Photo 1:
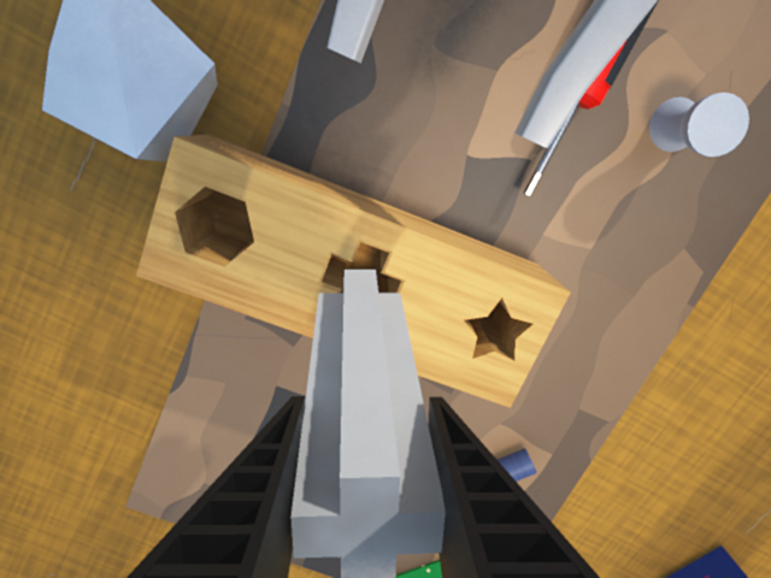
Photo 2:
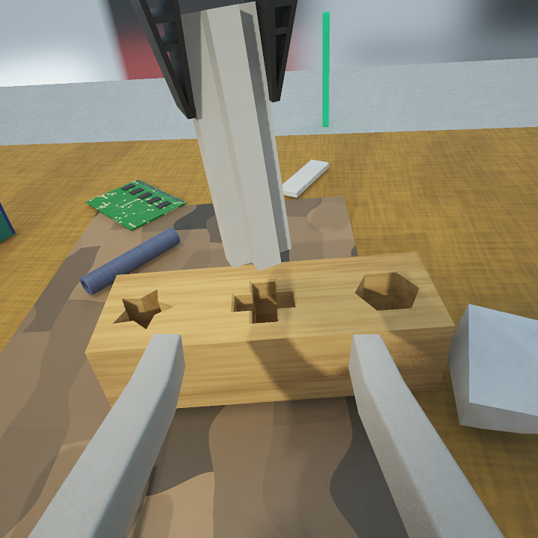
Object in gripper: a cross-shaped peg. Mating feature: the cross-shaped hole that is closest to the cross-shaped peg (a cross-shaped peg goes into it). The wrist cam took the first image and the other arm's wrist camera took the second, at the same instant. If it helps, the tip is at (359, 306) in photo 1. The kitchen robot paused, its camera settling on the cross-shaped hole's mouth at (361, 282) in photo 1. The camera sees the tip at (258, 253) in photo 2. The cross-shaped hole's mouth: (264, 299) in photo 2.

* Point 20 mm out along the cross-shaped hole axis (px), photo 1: (360, 298)
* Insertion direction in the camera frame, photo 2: [0.07, 0.79, 0.60]
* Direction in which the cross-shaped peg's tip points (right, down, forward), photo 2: [0.15, 0.84, 0.52]
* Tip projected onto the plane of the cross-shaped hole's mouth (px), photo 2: (263, 298)
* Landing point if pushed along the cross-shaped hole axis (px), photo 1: (361, 284)
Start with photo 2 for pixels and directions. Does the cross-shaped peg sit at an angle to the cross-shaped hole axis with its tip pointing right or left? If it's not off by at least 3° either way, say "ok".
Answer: Right
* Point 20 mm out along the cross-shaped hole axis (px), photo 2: (260, 265)
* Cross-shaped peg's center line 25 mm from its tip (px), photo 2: (248, 199)
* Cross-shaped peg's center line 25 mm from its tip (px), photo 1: (361, 345)
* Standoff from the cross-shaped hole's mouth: 25.5 mm
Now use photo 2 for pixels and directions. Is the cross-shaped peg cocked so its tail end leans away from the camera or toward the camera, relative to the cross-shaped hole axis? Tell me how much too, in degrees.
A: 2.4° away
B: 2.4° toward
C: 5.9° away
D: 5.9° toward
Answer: C
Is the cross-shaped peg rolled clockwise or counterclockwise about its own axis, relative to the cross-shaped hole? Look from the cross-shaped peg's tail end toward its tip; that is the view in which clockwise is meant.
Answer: Counterclockwise
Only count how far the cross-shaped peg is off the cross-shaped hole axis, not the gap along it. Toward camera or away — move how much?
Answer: 0.9 mm toward the camera.
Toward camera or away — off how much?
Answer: 0.9 mm away from the camera.
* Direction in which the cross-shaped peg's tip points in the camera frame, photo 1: [-0.06, -0.41, 0.91]
